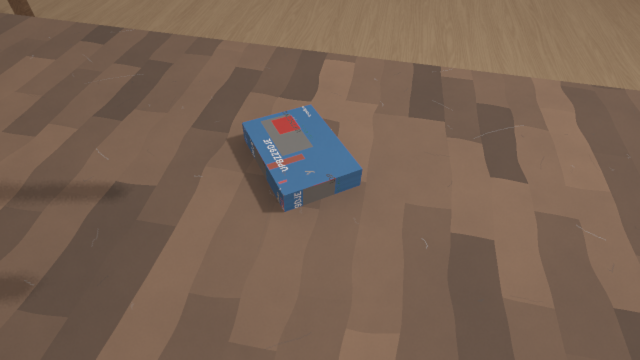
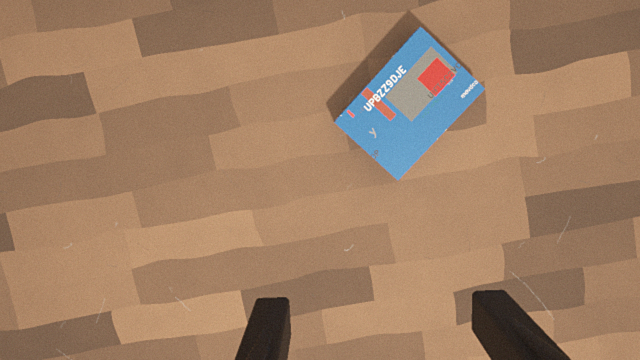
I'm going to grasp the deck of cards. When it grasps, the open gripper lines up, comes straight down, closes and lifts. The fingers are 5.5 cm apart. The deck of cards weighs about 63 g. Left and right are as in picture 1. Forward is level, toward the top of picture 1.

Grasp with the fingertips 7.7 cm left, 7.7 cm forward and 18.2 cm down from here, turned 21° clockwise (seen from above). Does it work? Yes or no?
No
